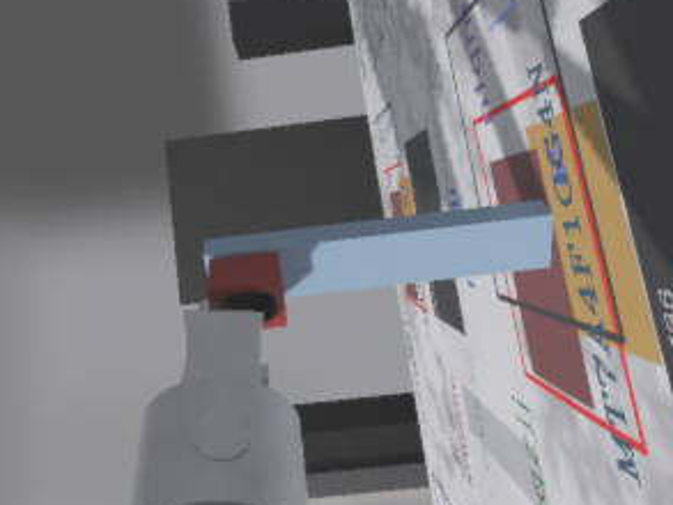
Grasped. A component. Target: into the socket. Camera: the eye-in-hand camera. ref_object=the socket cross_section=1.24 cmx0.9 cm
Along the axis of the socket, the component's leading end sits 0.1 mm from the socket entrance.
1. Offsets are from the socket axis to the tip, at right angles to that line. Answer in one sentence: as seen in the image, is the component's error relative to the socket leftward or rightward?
Its error is leftward.
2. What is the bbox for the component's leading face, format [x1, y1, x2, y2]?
[199, 299, 245, 323]
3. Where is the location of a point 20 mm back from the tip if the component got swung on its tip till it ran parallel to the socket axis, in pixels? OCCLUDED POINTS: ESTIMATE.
[221, 384]
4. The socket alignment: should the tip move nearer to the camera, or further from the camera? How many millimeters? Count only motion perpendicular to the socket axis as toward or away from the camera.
0.6 mm nearer
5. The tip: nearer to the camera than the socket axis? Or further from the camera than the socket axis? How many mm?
0.6 mm further
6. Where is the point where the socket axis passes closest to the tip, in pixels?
[248, 308]
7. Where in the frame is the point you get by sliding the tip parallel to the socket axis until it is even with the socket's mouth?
[222, 310]
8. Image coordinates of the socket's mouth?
[248, 308]
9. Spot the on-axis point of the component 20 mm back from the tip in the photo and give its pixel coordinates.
[221, 384]
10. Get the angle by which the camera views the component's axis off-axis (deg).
43
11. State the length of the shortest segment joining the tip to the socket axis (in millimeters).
5.8
